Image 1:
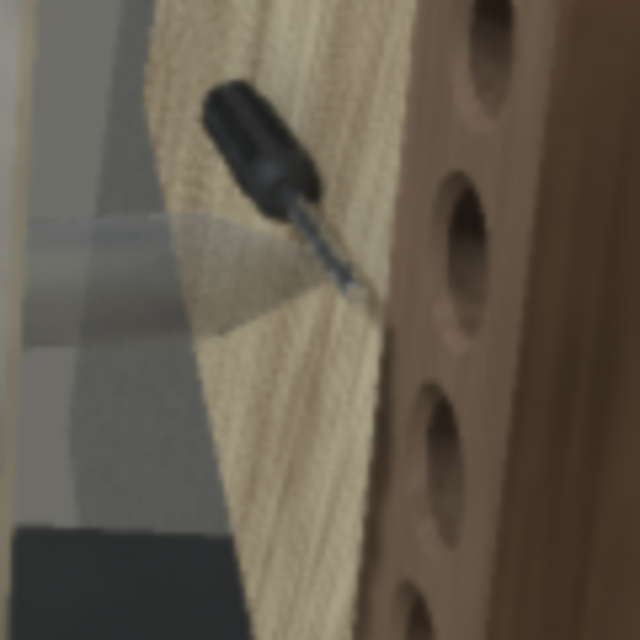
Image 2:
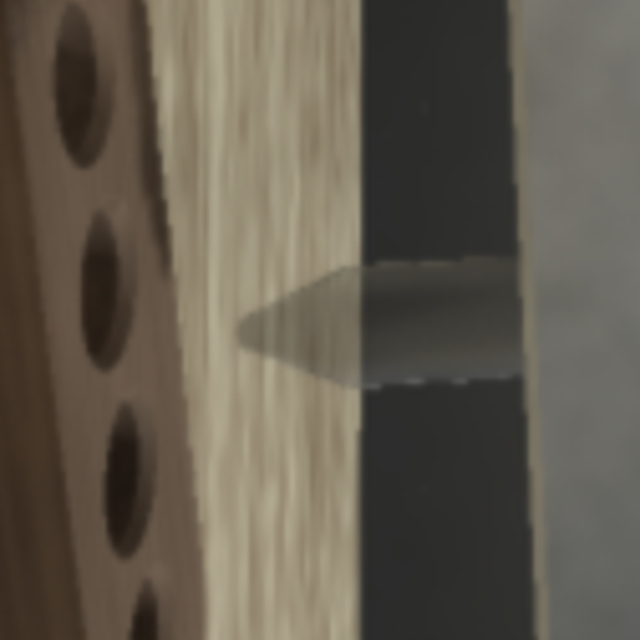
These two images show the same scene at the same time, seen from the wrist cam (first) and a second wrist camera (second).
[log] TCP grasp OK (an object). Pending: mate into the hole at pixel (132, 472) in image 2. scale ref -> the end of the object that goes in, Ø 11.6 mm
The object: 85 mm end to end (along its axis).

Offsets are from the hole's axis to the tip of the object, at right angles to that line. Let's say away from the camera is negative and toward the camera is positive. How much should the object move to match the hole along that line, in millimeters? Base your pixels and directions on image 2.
+9.3 mm

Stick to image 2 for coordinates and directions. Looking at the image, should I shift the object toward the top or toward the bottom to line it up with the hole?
Shift it toward the bottom of the image.

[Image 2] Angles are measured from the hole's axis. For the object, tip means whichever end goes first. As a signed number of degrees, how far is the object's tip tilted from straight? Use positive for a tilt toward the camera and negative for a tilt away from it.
-6°

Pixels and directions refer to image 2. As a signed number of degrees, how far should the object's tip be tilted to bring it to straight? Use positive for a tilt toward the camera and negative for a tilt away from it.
+6°

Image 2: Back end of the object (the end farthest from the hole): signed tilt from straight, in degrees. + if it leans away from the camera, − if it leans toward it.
-6°

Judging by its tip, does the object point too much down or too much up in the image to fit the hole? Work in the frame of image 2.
down

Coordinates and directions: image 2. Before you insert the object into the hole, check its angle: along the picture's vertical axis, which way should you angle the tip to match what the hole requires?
Up
